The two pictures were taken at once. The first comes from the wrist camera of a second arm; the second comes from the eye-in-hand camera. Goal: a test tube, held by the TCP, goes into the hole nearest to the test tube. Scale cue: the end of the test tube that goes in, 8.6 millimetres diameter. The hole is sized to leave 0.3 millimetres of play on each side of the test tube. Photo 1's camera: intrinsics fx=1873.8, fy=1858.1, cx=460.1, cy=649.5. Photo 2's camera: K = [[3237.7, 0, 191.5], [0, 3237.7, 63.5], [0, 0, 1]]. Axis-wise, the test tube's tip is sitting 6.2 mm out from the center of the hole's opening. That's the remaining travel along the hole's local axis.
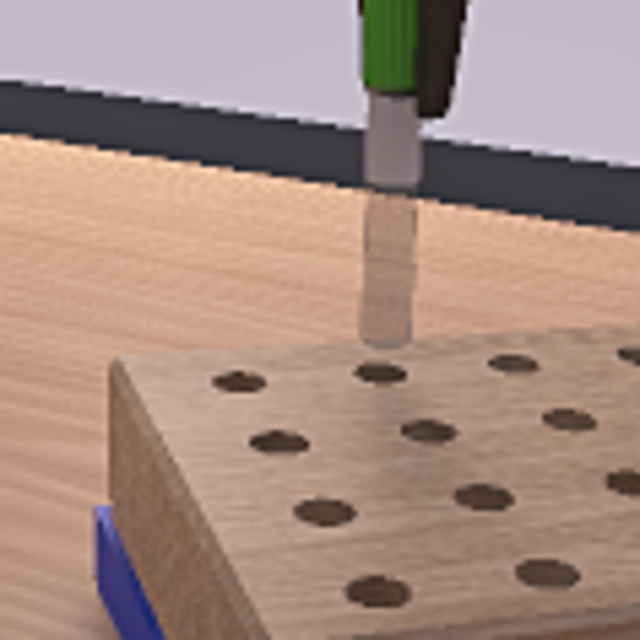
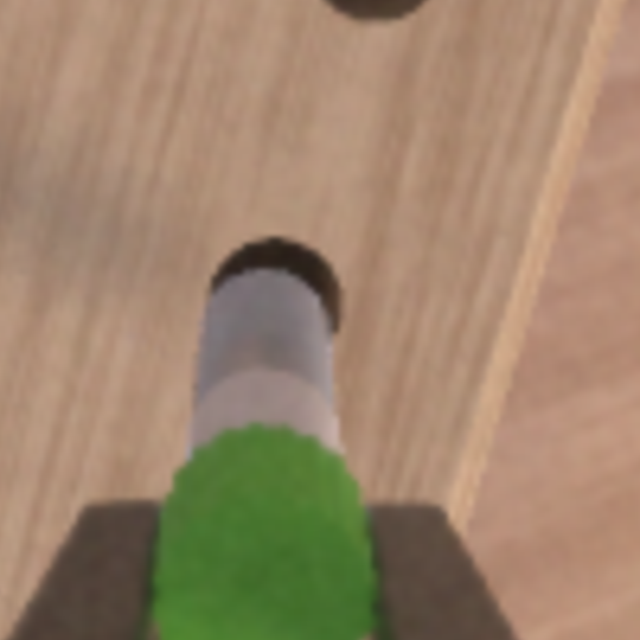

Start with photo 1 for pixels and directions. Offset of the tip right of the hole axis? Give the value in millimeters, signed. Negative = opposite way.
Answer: 1

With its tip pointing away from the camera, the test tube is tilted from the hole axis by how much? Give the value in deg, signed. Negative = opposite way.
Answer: 1

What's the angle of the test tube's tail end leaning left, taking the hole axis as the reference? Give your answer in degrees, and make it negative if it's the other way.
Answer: 1

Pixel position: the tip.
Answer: [385, 340]

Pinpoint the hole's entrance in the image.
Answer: [380, 373]

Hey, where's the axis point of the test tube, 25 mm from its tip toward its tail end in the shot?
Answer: [391, 198]

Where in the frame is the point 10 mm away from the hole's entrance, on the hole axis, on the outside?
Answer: [383, 318]

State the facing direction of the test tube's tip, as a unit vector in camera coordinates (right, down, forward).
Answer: [-0.06, 0.85, 0.52]

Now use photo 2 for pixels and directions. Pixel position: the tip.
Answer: [264, 330]

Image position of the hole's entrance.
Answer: [274, 304]

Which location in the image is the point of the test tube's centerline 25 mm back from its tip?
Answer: [264, 428]

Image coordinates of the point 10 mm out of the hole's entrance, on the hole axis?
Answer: [275, 342]

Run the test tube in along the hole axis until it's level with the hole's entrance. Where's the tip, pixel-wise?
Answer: [264, 307]

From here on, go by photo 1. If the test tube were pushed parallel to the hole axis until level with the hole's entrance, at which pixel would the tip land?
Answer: [383, 374]

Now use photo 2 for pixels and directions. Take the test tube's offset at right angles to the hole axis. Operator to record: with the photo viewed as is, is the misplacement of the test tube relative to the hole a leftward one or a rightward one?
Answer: Leftward

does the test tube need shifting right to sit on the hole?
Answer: yes
